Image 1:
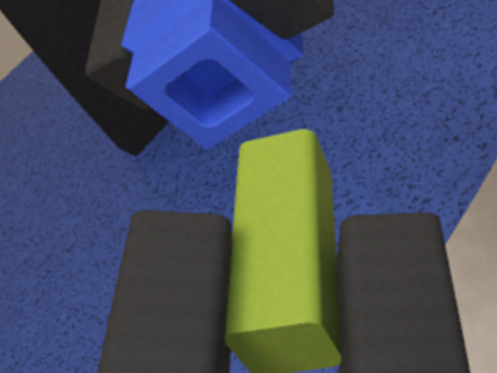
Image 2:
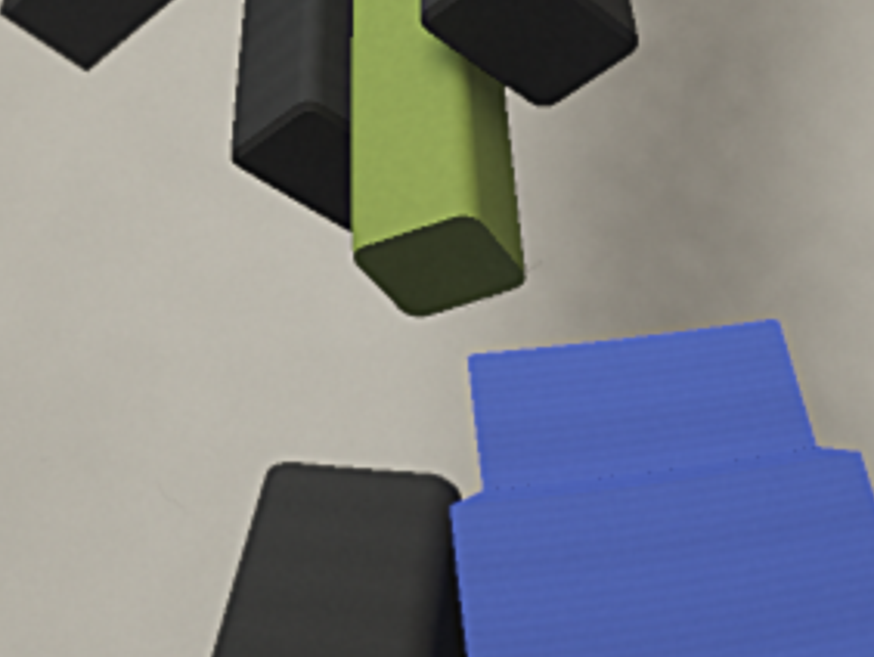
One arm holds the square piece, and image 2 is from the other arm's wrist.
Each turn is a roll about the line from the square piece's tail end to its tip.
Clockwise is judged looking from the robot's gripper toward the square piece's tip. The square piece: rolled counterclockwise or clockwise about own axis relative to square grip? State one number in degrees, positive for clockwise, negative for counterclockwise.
-18
